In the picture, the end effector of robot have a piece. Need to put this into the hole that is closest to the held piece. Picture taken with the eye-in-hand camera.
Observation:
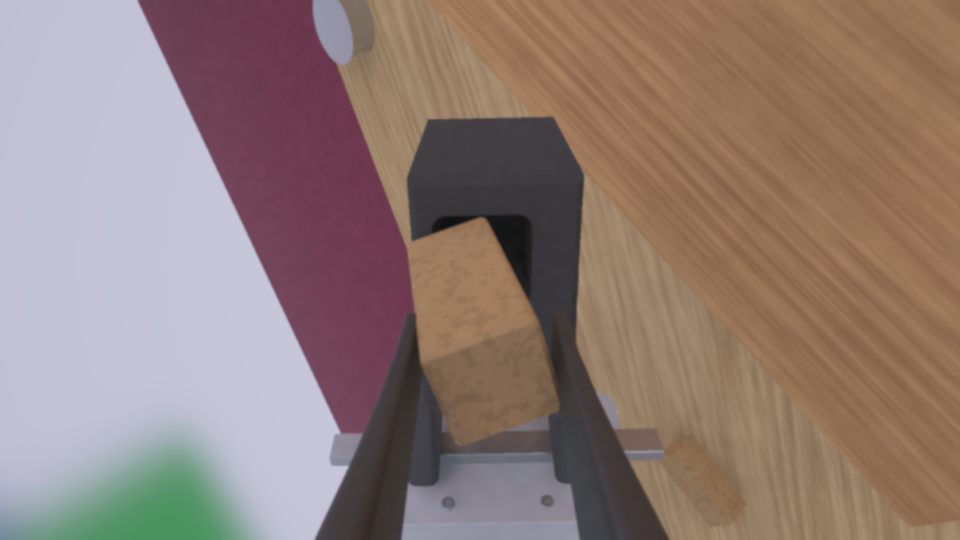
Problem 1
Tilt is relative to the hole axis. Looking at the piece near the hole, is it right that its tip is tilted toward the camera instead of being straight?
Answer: No
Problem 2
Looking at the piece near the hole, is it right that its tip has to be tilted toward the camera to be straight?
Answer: Yes
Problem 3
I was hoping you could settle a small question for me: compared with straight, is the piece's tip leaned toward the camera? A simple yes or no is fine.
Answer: No
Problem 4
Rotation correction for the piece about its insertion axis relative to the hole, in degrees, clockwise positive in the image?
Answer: +16
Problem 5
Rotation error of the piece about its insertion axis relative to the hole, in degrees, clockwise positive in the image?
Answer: -16
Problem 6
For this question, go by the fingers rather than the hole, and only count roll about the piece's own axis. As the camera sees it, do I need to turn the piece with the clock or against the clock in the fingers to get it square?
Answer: with
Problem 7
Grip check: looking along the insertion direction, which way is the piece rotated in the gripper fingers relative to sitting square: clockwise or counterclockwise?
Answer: Counterclockwise
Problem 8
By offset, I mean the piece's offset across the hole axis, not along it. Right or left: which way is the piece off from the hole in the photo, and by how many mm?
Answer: Left, 5.7 mm
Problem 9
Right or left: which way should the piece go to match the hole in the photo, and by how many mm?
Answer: Right, 5.7 mm
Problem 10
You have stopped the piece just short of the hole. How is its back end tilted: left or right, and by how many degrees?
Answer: Right, 9°
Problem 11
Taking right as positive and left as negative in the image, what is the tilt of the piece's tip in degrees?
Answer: -9°
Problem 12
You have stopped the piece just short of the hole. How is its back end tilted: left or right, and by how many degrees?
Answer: Right, 9°
